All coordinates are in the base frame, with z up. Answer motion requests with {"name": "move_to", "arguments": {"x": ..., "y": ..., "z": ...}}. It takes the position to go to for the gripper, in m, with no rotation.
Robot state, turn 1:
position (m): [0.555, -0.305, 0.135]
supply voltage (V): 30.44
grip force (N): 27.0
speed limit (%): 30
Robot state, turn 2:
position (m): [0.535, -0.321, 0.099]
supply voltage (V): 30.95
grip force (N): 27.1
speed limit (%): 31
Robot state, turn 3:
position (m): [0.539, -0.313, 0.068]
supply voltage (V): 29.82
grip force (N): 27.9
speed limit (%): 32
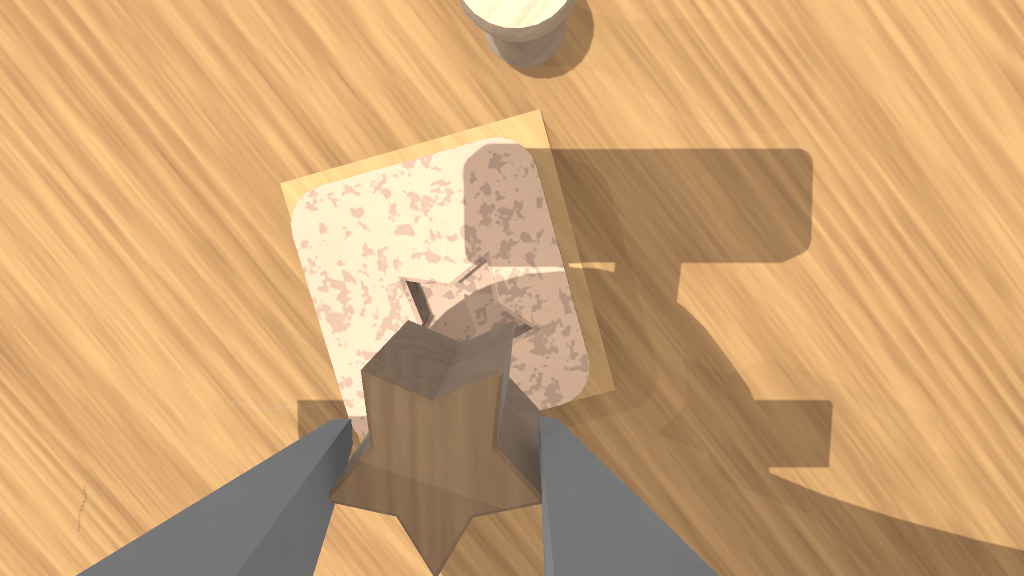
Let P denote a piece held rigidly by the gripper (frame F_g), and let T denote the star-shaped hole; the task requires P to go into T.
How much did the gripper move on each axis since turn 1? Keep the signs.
[-0.016, -0.008, -0.067]
